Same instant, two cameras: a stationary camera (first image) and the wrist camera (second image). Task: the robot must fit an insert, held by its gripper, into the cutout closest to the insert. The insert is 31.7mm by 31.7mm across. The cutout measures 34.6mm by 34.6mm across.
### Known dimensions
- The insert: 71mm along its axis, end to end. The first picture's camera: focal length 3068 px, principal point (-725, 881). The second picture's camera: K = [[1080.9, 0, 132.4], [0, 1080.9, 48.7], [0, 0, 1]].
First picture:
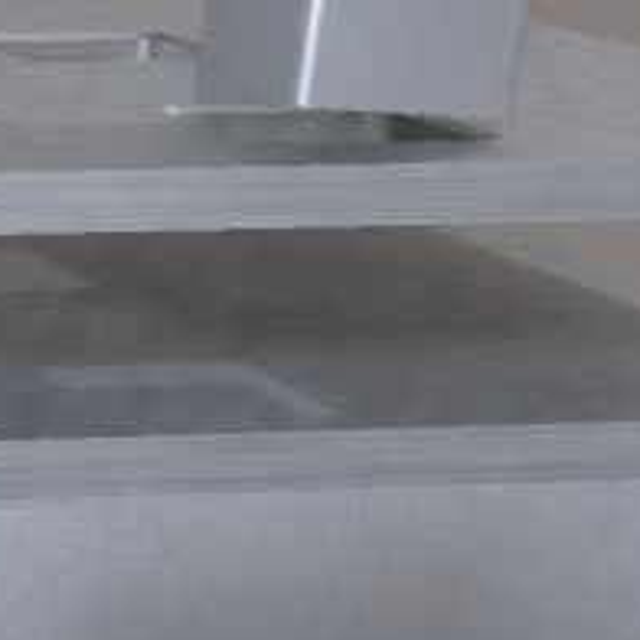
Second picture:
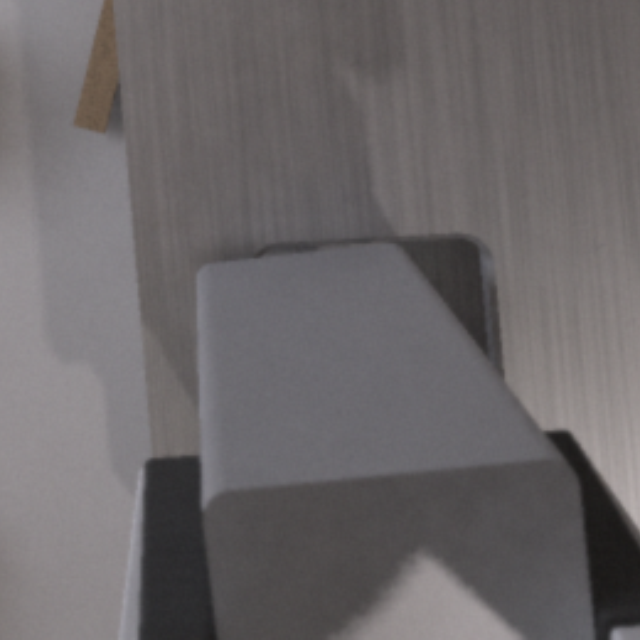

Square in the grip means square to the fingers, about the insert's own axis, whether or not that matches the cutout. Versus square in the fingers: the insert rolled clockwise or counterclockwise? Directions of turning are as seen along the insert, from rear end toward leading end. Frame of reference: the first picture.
Counterclockwise

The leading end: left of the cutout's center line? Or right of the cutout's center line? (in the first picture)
Right

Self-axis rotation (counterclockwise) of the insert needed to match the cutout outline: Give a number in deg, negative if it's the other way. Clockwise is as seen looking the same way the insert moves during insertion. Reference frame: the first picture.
-1.8

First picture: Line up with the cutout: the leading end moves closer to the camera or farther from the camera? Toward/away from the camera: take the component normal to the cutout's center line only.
Farther

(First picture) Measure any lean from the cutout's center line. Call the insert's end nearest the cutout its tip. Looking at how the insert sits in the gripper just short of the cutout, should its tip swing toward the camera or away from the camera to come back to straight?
Its tip should swing 7.6° away from the camera.

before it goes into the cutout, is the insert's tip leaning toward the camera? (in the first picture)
yes
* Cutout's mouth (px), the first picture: (324, 122)
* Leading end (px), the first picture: (347, 110)
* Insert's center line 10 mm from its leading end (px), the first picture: (359, 32)
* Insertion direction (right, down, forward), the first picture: [0.00, 0.93, 0.37]
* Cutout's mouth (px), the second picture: (377, 358)
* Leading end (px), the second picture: (311, 356)
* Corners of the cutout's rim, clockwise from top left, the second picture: (253, 250), (485, 238), (505, 469), (272, 474)
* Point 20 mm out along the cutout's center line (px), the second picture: (385, 401)
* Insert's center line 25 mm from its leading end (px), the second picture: (334, 426)
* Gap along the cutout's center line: 3.0 mm
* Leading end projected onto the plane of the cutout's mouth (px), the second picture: (311, 350)
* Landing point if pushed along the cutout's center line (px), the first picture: (344, 132)
